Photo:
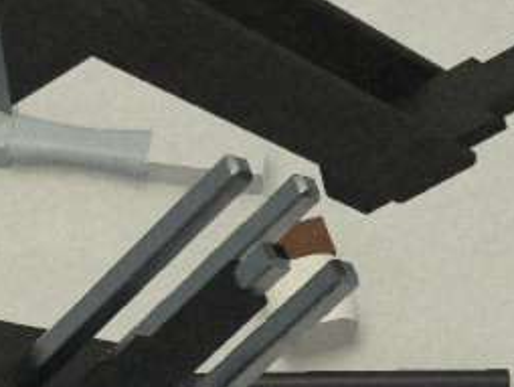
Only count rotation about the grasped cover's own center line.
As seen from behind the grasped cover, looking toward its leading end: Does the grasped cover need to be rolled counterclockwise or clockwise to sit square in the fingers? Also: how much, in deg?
0°
